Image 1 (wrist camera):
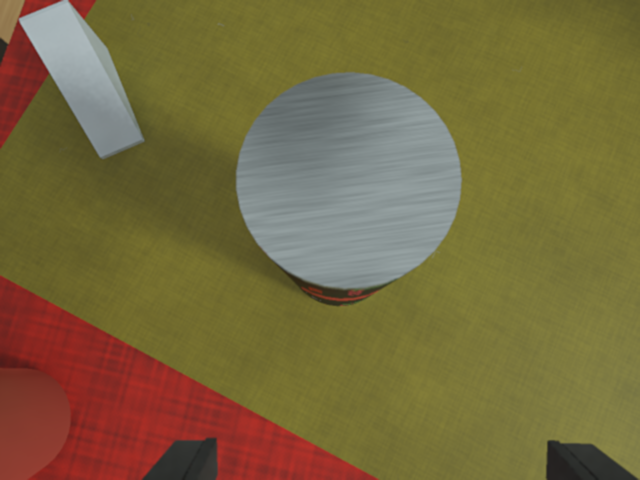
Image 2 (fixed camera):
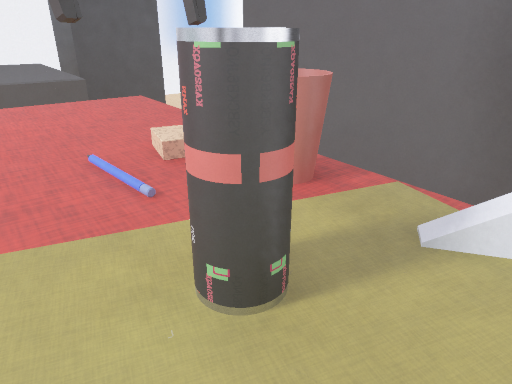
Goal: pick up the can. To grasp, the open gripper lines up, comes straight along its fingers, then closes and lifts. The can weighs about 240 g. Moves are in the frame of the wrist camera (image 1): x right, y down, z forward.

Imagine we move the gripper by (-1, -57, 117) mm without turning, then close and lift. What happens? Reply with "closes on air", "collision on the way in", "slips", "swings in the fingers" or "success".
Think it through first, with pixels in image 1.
Open fingertips: (273, 212) and (418, 212)
Their height above the table: 32 mm
Way in: clear.
The fingers overlap it by 106 mm from their tips.
Width at the pads: 52 mm
Once gripped, the pads press on it about 5° from head-on.
Weight: about 240 g
Center of mass: (341, 231)
The pads can hold that.
Answer: success
